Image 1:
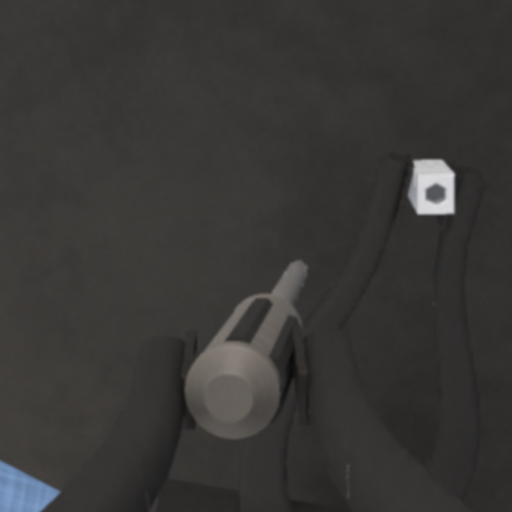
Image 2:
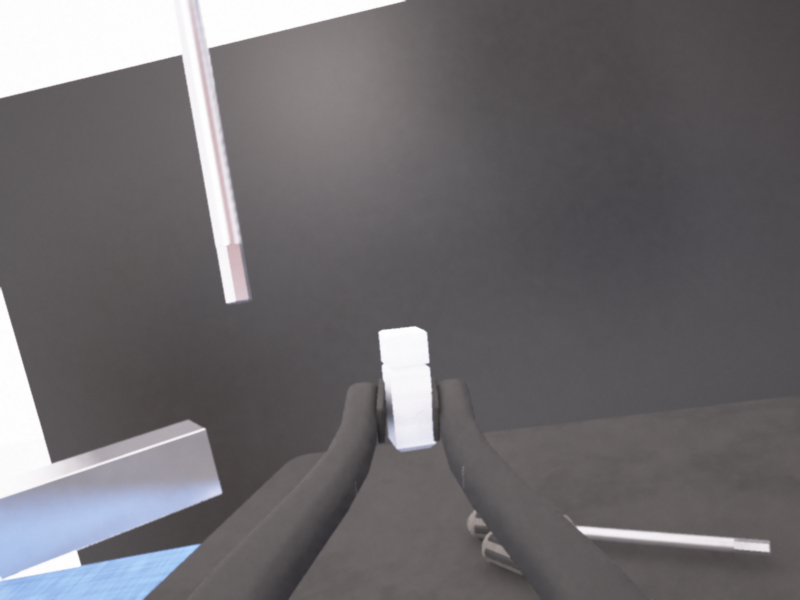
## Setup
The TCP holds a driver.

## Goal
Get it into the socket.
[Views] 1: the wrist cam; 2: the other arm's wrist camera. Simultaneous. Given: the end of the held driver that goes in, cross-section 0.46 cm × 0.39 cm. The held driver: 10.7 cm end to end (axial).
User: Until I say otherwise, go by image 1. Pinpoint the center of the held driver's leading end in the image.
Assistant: (298, 270)
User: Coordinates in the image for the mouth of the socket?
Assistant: (436, 194)
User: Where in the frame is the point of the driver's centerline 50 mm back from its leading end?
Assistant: (276, 310)
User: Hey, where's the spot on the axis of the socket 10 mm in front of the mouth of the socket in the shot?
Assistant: (442, 202)
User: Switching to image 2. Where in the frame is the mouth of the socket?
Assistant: (402, 330)
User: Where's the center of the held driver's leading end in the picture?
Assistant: (239, 302)
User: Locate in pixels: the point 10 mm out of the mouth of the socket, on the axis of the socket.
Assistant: (397, 282)
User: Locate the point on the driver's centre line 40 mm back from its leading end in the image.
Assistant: (199, 76)
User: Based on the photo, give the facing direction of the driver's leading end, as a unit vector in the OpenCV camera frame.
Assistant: [0.17, 0.98, 0.00]
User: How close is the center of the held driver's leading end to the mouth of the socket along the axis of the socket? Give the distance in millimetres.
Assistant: 9.8 mm
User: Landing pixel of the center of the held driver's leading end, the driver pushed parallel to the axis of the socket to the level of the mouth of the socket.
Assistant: (245, 358)
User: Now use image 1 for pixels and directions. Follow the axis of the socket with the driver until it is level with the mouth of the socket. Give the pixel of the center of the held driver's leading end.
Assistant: (298, 259)
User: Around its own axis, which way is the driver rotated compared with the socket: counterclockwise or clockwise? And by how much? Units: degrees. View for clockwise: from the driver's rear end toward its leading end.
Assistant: clockwise, 12.4°
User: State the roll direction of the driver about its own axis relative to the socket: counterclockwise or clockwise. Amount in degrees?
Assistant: clockwise, 12.4°
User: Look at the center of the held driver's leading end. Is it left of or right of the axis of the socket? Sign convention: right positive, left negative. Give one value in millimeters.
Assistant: -30.3
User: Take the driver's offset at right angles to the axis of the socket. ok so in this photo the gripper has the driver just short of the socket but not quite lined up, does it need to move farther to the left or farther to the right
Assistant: farther to the right
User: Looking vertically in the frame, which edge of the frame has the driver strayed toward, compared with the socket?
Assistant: The bottom edge
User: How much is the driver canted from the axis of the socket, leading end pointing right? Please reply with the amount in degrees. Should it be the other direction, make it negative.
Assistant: 4.1
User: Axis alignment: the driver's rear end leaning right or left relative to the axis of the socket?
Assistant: left
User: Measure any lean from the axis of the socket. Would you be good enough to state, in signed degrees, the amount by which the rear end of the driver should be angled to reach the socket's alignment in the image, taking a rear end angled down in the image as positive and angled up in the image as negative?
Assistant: +6.2°
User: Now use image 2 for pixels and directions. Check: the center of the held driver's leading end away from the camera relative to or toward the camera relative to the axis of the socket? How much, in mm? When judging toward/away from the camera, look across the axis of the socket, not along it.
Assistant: toward, 16.5 mm
